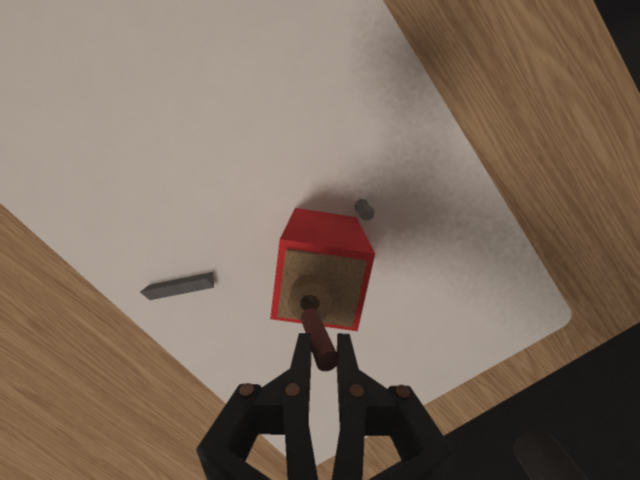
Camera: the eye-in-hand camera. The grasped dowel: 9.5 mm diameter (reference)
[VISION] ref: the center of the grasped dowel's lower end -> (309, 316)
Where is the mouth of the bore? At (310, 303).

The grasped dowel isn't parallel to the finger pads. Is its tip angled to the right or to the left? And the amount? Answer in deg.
left, 15°

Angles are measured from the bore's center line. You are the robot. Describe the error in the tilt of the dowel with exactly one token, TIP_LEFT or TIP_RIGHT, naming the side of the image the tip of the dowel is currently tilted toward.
TIP_LEFT

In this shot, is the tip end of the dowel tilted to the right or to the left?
It's tilted to the left.

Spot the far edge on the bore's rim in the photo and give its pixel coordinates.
(309, 312)

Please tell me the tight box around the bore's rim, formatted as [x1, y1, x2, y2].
[300, 295, 319, 312]

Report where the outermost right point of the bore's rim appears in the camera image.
(319, 304)

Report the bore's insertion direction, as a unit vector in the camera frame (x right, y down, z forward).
[0.01, -0.30, 0.95]

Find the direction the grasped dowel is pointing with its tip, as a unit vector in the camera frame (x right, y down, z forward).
[-0.25, -0.29, 0.92]

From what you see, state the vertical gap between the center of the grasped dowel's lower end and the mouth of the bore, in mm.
11.6 mm

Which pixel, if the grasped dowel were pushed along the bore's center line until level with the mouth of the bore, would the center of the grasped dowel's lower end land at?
(310, 305)

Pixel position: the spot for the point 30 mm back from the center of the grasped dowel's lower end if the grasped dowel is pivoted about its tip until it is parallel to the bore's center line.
(306, 357)
